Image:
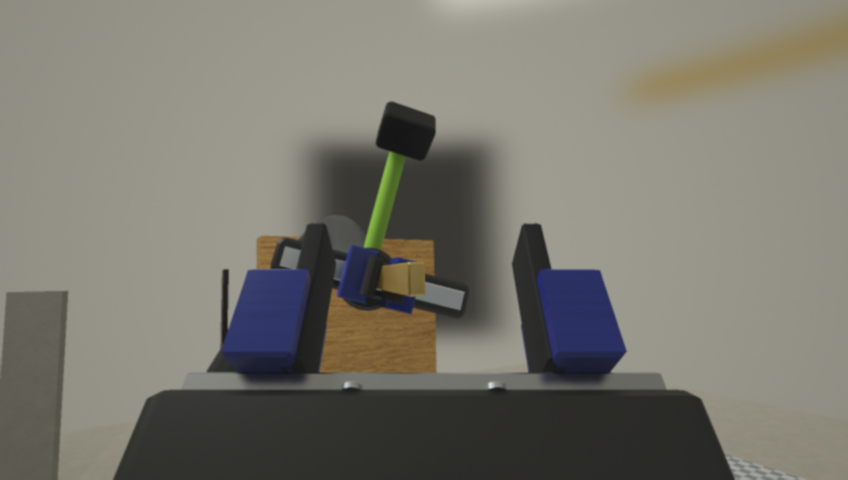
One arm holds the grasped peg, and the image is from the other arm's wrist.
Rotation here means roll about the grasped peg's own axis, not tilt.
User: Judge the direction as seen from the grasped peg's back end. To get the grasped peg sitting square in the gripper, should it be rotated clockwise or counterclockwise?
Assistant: counterclockwise
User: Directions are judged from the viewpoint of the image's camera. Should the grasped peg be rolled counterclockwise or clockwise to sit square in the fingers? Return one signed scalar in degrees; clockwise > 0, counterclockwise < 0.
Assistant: 15
